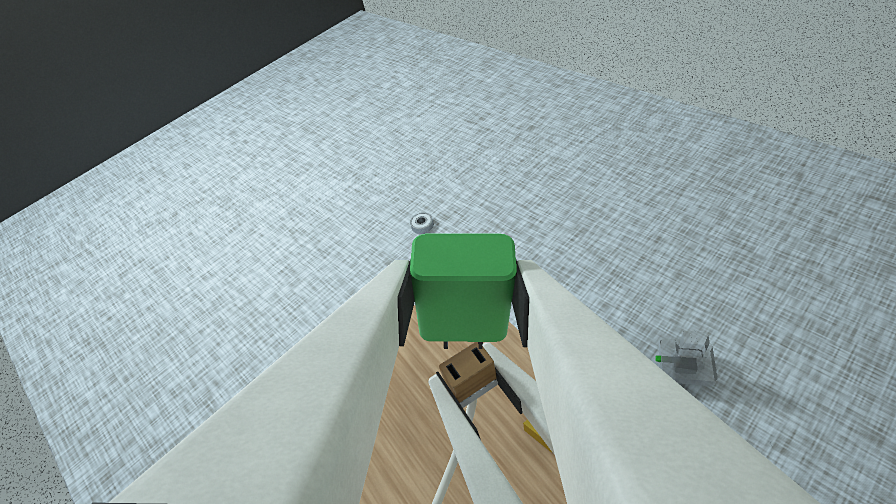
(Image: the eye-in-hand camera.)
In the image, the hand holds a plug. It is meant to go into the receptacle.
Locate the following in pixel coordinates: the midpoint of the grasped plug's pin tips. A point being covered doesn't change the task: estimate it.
(463, 341)
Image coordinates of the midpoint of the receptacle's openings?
(466, 363)
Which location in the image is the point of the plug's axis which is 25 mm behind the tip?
(463, 307)
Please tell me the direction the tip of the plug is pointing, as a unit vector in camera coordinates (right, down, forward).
[0.02, 0.60, 0.80]
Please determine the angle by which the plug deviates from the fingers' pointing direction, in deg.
54
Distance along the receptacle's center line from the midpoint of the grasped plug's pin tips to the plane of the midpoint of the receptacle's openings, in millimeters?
26 mm
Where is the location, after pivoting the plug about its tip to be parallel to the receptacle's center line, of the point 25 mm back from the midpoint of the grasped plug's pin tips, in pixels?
(453, 306)
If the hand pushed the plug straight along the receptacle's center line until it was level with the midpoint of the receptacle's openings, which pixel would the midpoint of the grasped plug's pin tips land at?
(470, 371)
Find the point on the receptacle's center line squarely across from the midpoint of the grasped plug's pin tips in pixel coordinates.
(457, 333)
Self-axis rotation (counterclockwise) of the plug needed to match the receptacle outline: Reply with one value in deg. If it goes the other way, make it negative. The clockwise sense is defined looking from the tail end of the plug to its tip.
33
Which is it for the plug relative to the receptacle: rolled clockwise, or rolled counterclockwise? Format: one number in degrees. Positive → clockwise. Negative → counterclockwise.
33
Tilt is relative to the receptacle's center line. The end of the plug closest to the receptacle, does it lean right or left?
It leans left.
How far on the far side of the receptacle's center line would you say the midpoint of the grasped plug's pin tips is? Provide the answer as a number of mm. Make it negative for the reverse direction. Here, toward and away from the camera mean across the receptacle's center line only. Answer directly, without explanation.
-4
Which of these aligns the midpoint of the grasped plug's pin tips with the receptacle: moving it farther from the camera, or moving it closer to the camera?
farther
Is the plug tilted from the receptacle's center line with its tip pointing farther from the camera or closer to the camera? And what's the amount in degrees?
3 degrees farther
